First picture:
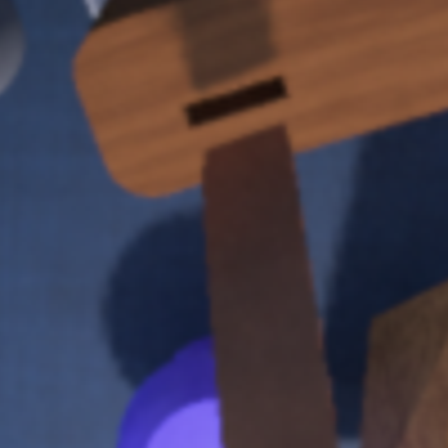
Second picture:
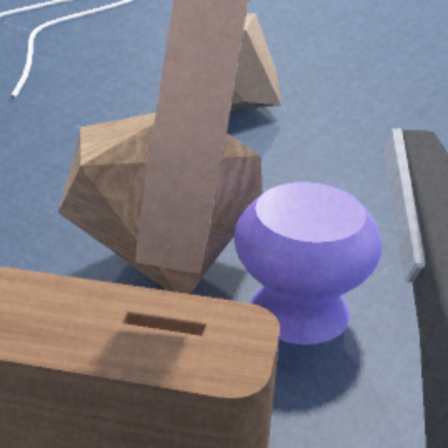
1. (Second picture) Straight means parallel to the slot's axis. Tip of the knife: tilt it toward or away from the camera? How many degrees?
Away, 19°
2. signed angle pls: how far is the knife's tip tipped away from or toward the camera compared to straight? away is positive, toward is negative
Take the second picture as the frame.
-19°
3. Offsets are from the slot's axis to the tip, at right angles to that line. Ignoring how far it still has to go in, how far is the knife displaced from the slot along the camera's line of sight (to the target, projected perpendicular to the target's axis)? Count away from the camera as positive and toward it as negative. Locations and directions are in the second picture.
+3.1 mm
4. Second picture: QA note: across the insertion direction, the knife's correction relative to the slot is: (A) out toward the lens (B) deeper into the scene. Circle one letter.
A
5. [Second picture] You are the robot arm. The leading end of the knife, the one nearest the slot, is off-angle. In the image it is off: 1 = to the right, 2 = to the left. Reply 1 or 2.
2
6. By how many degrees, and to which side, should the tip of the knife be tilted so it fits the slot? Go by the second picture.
8° to the right
